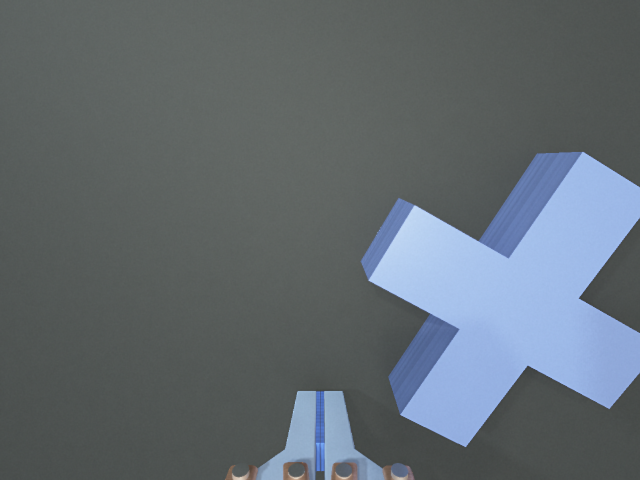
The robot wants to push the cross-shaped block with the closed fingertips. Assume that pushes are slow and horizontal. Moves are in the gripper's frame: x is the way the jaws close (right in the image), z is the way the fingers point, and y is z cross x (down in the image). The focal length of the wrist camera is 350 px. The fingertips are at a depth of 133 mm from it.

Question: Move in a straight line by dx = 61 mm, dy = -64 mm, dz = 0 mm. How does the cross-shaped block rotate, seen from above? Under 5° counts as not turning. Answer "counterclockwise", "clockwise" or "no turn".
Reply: clockwise
